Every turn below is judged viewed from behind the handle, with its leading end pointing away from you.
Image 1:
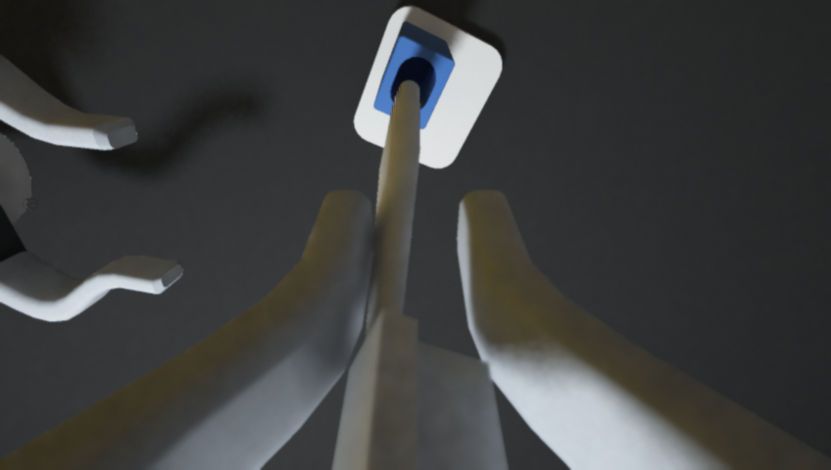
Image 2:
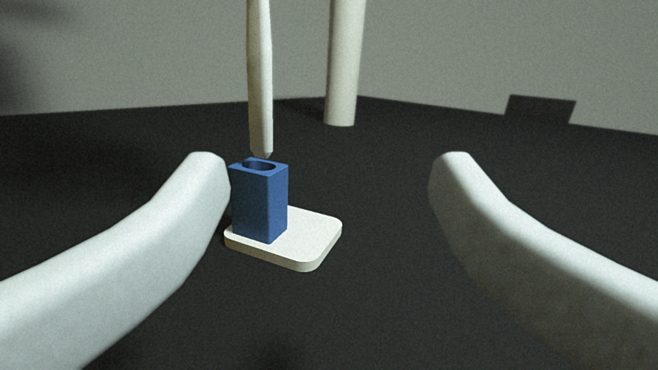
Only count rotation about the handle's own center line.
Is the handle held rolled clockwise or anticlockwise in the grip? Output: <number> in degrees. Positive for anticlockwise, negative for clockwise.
-24

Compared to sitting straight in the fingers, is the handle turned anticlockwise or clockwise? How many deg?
24° clockwise
